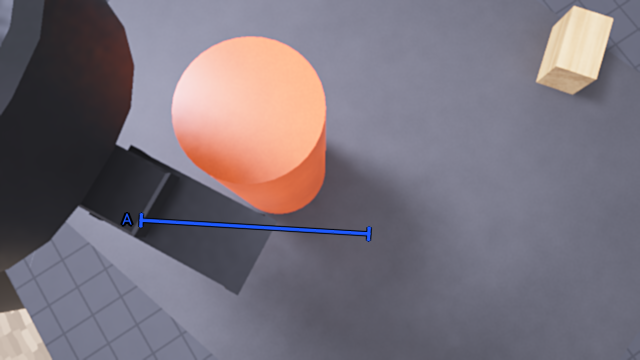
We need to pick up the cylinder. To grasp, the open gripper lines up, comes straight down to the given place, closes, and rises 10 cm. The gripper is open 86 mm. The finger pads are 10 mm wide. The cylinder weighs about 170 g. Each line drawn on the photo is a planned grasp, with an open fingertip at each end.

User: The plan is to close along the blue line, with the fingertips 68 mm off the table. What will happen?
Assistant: The fingers miss it, and close on air.
